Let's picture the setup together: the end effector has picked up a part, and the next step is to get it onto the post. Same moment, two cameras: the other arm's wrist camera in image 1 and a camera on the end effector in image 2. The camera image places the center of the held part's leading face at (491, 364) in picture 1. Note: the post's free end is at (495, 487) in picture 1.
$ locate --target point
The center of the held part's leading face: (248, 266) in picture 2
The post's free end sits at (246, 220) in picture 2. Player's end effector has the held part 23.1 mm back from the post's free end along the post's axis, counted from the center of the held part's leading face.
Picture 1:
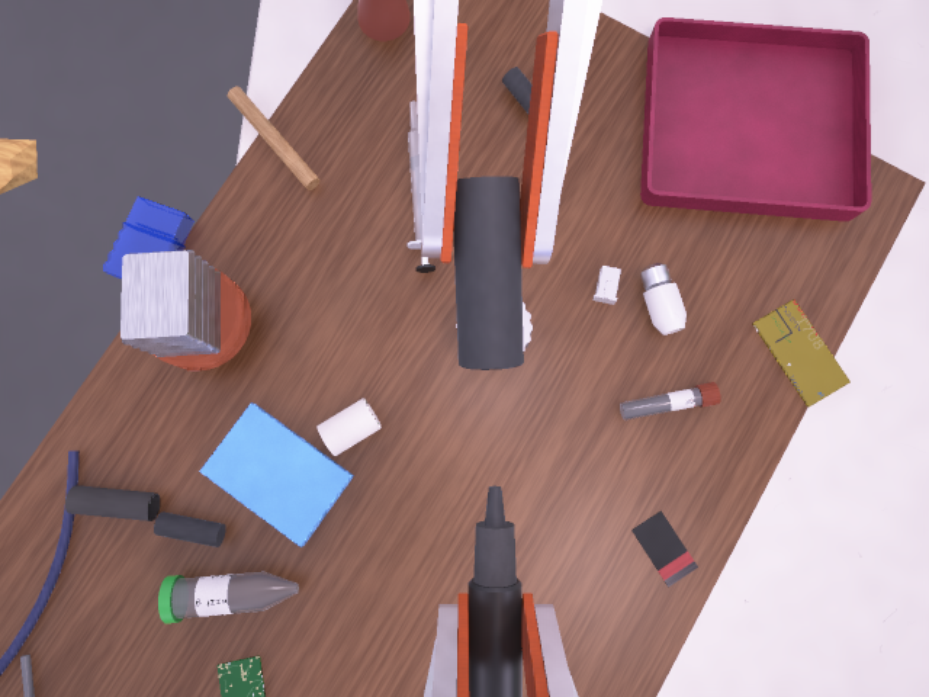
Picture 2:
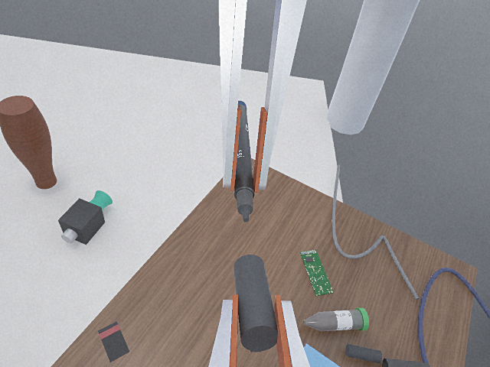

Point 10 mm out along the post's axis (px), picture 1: (495, 433)
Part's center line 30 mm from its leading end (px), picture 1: (486, 206)
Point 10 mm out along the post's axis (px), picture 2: (247, 236)
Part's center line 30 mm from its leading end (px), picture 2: (258, 326)
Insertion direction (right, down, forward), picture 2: [-0.04, -0.62, 0.78]
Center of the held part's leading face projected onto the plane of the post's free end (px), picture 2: (246, 225)
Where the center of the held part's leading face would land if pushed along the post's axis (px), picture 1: (491, 483)
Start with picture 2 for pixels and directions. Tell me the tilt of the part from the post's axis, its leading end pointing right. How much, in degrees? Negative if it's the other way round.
-4
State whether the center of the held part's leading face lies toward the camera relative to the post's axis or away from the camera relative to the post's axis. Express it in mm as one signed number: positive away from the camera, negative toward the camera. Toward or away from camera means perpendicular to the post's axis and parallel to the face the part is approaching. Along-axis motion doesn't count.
3.6
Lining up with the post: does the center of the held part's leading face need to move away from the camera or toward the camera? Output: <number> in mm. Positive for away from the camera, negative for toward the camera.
-3.6
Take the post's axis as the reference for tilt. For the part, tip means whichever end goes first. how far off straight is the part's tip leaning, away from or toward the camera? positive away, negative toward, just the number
+9°
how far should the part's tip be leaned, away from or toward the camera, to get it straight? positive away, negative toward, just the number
-9°
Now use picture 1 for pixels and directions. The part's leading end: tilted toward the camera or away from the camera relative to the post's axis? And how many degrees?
Away, 9 deg
